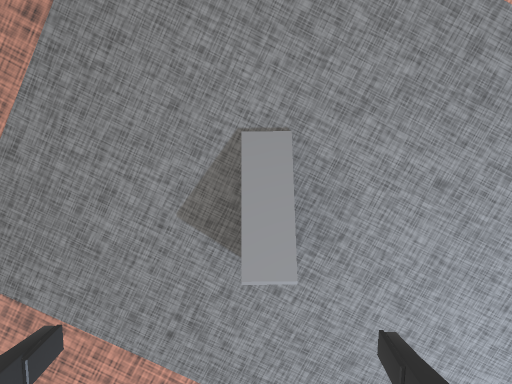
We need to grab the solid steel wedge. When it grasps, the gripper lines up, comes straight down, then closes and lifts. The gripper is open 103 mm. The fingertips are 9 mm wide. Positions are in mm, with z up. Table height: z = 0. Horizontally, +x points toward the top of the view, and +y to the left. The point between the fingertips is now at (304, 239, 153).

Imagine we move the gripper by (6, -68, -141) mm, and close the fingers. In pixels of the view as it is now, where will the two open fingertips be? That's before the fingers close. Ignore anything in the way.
(264, 220) and (418, 222)

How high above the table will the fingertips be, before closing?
12 mm

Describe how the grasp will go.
A finger hits the solid steel wedge on the way in.
